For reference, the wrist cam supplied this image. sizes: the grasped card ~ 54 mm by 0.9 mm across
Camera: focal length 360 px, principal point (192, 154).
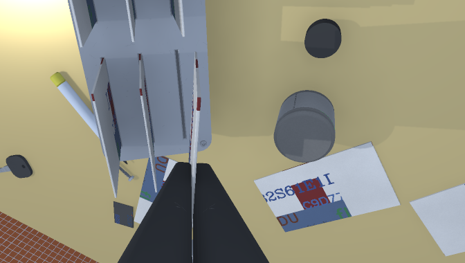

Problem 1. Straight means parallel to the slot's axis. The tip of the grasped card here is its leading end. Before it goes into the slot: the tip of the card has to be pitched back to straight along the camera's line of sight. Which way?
Toward the lens

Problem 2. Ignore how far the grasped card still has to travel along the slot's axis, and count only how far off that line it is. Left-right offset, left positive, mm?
-4.1 mm

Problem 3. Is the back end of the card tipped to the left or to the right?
left

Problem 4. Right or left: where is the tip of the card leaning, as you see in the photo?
right

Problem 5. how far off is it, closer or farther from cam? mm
closer, 7.4 mm

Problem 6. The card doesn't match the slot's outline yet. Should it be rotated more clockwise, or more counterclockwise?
It should be rotated more counterclockwise.
